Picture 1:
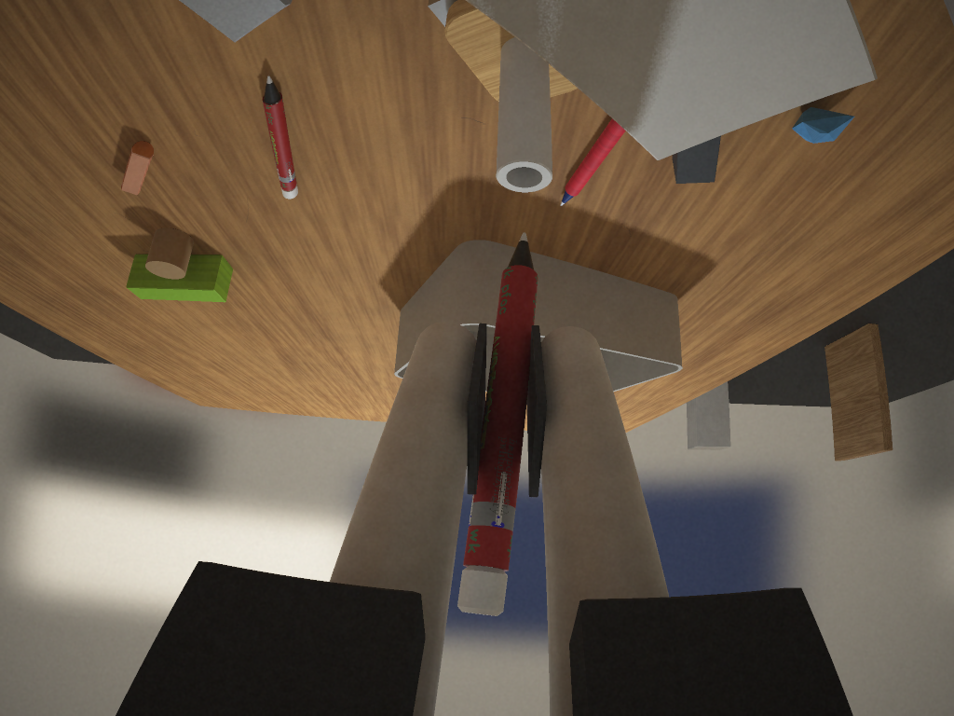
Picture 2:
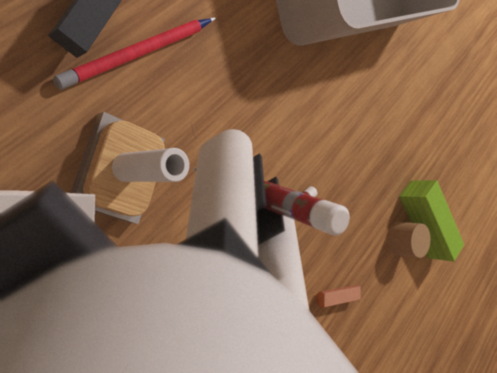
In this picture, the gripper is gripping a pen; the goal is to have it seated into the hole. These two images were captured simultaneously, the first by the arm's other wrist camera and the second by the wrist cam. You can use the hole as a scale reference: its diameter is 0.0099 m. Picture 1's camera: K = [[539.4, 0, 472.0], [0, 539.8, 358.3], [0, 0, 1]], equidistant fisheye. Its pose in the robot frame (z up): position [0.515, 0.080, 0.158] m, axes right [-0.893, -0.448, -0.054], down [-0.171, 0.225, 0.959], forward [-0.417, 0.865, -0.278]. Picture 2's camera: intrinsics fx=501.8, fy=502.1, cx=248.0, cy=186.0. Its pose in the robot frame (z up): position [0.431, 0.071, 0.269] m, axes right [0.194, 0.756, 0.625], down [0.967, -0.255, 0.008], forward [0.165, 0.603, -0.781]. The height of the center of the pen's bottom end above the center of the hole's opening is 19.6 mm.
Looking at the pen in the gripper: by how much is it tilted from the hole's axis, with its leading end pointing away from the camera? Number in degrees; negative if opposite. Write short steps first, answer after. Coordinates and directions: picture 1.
If it were straight, the pen would be seen about 60° from end-on
It's seen about 49° from end-on
Its rear end leans 60 - 49 = 11° towards the camera, so its leading end points away from the camera
Final answer: 11
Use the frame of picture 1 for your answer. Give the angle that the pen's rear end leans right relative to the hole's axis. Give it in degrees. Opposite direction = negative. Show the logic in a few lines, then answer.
Leading end at (524, 233)
50 mm back along its center line: (504, 420)
If it were straight, that would be at (519, 433)
The difference has a component of 14.9 px left
At about 4.68 px/mm, that's 14.9 / 4.68 = 3.2 mm
Its rear end leans asin(3.2 / 50) = 4° that way, so its leading end points right
Final answer: -4
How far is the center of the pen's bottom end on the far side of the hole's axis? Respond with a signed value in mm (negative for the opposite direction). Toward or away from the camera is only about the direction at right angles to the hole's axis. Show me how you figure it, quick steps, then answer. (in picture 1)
Picture 1: leading end at (524, 233), hole at (524, 177)
Picture 2: leading end at (194, 168), hole at (175, 164)
Let g be the gap along the axis, d the offset away from picture 1's camera, and s the offset to the right in picture 1
s ≈ 0.2 mm
In picture 1 it looks 14.1 mm out along the axis: 0.81 g + 0.58 d = 14.1
In picture 2 it looks 1.9 mm across the axis (down is positive): -0.67 d - 0.75 s = 1.9
Solving: g = 19.6 mm, d = -3.1 mm
Final answer: -3.1
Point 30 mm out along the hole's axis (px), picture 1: (522, 276)
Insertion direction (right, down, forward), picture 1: [0.05, -0.96, 0.28]
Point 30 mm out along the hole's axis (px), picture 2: (212, 163)
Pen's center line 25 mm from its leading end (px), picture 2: (223, 179)
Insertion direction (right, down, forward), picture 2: [-0.62, -0.01, 0.78]
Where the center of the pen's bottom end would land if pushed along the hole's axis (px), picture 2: (170, 169)
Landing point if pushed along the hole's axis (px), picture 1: (525, 170)
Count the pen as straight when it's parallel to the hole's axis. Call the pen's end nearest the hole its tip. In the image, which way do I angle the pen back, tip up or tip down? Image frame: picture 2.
Tip down
